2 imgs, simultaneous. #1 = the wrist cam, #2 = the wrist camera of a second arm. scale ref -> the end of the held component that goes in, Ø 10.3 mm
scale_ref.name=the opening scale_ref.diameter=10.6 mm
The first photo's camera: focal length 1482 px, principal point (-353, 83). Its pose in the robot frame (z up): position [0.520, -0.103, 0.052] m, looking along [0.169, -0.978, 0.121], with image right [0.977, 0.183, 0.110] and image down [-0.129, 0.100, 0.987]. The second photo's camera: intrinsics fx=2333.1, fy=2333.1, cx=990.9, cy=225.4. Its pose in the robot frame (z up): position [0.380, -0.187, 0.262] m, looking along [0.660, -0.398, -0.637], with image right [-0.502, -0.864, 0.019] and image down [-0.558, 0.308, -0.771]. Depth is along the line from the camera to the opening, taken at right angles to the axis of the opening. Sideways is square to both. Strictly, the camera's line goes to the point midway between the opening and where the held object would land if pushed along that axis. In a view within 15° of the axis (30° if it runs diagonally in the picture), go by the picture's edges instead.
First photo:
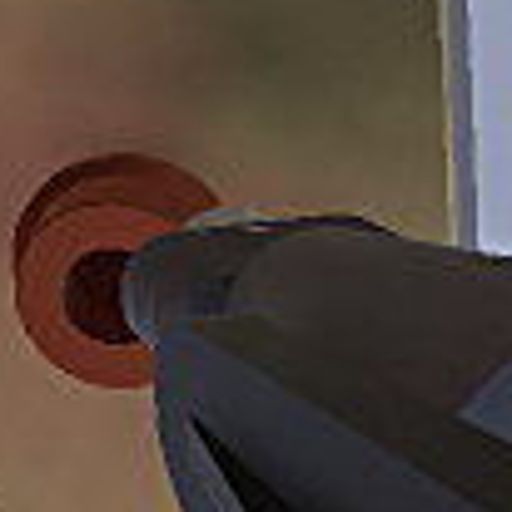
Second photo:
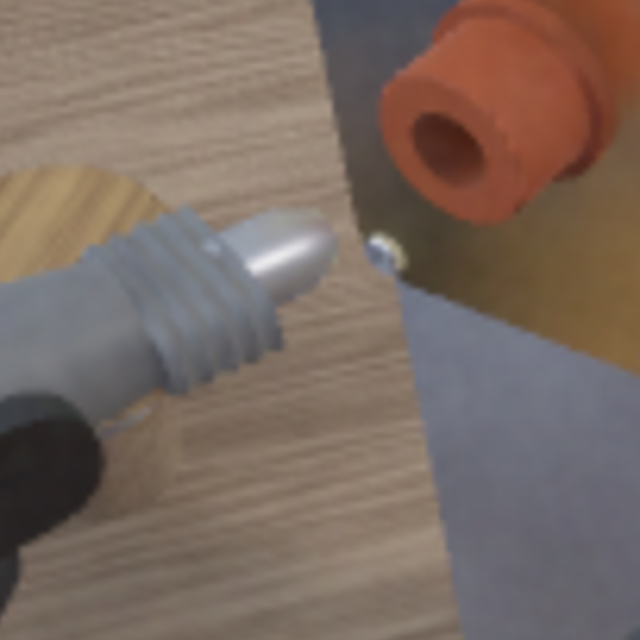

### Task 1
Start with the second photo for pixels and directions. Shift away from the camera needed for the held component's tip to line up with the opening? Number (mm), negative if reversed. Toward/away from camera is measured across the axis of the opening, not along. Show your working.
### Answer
The second photo: tip at (326, 234), opening at (449, 151)
The first photo: tip at (207, 249), opening at (113, 296)
Let g be the gap along the axis, d the offset away from the second photo's camera, and s the offset downward in the second photo
s ≈ -1.9 mm
In the second photo it looks 16.5 mm out along the axis: 0.81 g + 0.59 d = 16.5
In the first photo it looks -6.8 mm out along the axis: 0.3 g - 0.87 d - 0.38 s = -6.8
Solving: g = 11.2 mm, d = 12.5 mm
Final answer: -12.5

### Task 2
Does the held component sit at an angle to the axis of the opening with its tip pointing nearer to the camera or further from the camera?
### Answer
nearer

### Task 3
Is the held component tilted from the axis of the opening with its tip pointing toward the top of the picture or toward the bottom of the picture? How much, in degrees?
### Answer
down, 16°
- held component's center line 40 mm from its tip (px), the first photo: (429, 393)
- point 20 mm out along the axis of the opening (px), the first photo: (95, 358)
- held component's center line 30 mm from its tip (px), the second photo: (74, 347)
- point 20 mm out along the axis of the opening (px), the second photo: (334, 251)
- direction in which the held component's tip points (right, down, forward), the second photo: [0.75, -0.40, 0.52]
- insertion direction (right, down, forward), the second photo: [0.46, -0.56, 0.69]
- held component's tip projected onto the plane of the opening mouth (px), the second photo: (390, 180)
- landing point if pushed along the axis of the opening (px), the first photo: (210, 220)

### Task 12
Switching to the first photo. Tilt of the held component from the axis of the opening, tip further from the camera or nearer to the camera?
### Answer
further

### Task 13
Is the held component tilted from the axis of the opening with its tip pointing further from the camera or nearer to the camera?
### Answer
further

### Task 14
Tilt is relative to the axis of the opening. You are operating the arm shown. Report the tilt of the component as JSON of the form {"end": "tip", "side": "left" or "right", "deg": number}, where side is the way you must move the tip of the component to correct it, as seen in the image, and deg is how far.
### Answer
{"end": "tip", "side": "right", "deg": 21}
